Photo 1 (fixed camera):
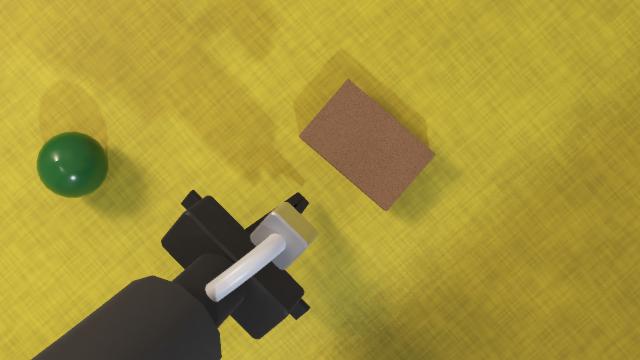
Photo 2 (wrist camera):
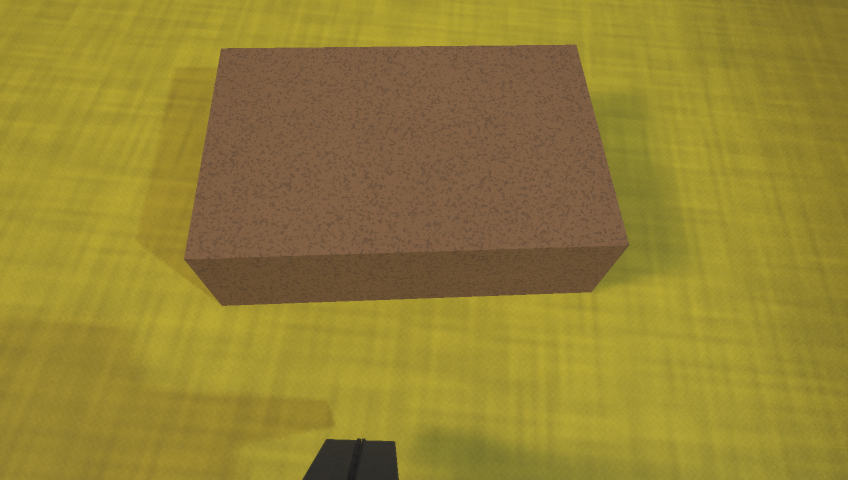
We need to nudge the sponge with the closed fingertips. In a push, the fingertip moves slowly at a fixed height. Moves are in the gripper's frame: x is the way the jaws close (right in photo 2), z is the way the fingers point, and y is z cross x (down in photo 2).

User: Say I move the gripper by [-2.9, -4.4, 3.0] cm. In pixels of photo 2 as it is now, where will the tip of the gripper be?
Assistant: [269, 233]

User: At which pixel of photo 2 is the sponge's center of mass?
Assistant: [406, 170]

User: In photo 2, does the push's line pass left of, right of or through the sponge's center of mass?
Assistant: Left of it

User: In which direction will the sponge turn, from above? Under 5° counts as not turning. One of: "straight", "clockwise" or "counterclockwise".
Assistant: clockwise
